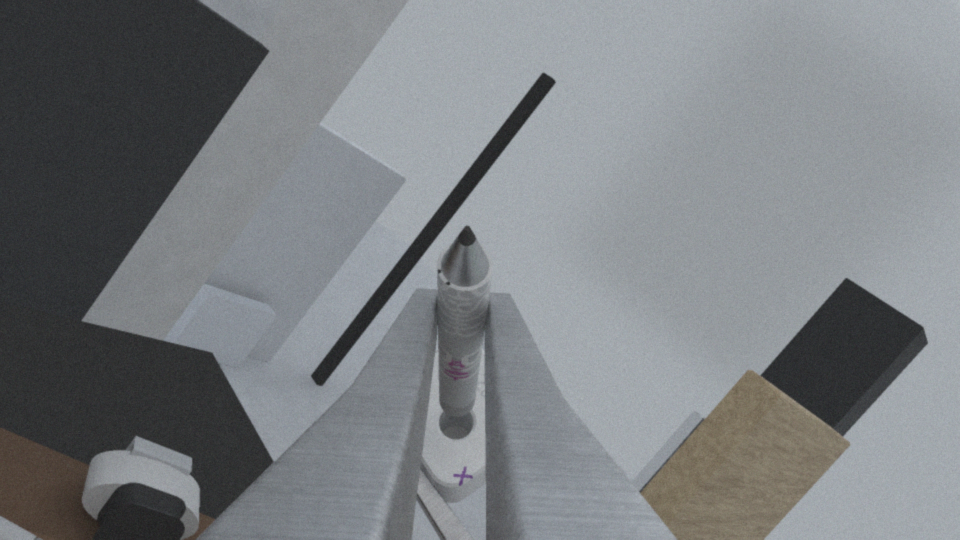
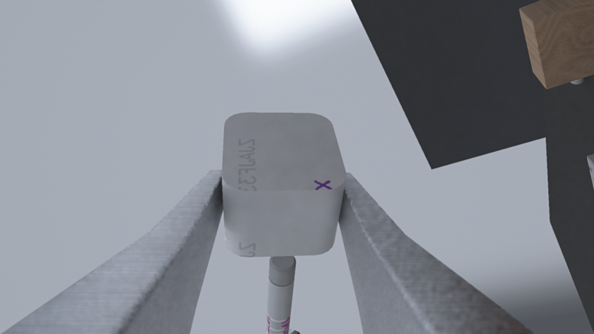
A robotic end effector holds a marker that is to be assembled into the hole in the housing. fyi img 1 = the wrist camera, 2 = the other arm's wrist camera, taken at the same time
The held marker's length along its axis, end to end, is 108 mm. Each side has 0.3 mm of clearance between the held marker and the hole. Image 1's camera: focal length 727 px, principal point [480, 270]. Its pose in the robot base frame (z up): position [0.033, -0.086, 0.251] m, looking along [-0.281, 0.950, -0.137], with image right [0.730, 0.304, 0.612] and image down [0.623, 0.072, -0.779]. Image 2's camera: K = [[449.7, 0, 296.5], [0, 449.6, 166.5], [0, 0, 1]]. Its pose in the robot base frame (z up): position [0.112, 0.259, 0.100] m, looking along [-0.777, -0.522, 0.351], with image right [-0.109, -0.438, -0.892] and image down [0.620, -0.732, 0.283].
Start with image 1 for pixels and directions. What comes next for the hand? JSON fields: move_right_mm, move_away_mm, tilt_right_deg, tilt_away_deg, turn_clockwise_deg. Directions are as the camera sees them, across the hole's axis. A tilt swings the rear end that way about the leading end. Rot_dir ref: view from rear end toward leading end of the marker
{"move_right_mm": 0.1, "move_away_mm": -0.2, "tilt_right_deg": 0, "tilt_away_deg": 0, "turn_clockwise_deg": 0}
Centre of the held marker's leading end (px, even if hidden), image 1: [457, 399]
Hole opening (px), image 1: [456, 421]
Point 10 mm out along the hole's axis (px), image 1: [456, 413]
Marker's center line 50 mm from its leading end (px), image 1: [460, 342]
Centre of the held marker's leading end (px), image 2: [282, 260]
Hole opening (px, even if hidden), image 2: [286, 219]
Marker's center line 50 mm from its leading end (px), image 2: [277, 325]
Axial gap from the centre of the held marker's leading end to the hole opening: 24.7 mm
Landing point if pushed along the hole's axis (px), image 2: [286, 219]
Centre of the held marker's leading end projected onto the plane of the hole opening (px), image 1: [455, 420]
